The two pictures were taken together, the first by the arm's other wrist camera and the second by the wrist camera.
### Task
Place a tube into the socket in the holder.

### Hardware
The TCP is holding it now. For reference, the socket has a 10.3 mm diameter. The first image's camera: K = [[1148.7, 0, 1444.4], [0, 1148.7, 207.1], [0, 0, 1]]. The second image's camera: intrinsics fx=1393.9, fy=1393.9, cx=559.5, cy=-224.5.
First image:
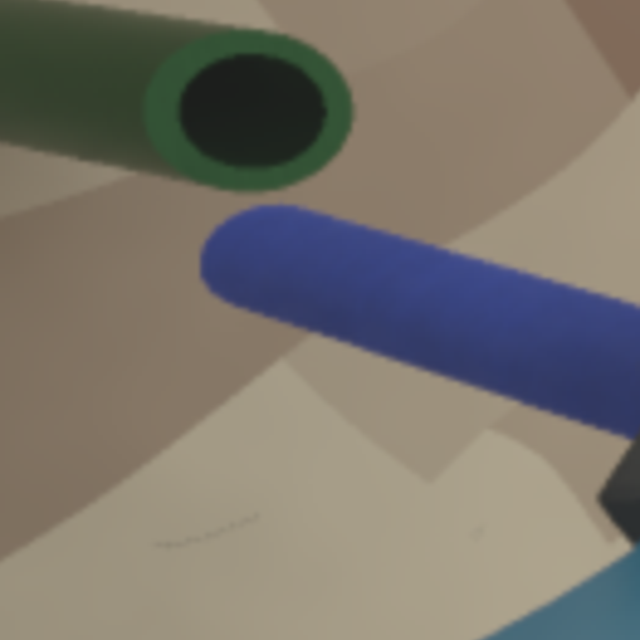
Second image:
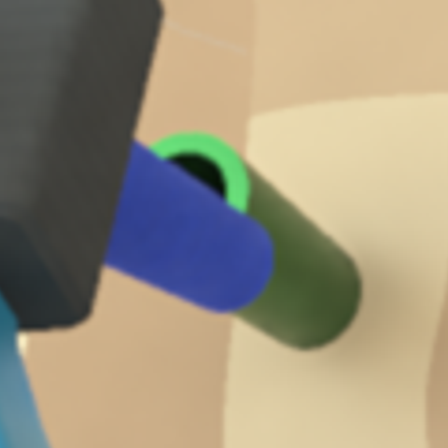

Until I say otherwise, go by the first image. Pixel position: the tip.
(271, 257)
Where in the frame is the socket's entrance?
(255, 111)
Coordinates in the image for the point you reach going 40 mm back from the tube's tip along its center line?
(609, 362)
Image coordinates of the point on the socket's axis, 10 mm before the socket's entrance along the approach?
(332, 125)
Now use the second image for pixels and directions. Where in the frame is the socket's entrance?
(180, 199)
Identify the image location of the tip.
(226, 262)
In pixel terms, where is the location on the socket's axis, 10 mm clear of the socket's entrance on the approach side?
(146, 174)
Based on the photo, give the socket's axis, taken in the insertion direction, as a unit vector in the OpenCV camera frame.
[0.11, 0.51, 0.85]
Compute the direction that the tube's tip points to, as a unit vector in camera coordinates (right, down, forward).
[0.09, 0.47, 0.88]
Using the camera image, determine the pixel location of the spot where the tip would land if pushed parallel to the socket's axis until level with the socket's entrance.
(250, 278)
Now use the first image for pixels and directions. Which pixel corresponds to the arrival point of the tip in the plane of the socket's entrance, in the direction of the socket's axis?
(212, 243)
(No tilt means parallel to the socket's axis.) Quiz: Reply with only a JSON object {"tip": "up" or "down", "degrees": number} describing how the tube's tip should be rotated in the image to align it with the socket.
{"tip": "down", "degrees": 3}
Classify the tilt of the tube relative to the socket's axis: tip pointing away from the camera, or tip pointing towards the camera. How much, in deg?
away, 1°
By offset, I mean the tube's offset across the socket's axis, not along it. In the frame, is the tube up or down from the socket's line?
It's down from the line in the frame.
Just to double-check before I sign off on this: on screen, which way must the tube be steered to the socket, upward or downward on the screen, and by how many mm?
Upward, 11.9 mm
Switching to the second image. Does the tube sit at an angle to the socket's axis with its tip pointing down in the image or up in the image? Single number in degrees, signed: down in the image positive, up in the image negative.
-3
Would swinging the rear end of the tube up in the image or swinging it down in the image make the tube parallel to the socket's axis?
up
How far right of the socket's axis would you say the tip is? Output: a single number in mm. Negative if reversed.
8.6
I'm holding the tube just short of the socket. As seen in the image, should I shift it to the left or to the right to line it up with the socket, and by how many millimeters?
To the left, 8.6 mm
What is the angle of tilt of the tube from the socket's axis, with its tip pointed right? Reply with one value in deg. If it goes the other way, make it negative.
-1
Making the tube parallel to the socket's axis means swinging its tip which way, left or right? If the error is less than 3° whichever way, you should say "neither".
neither
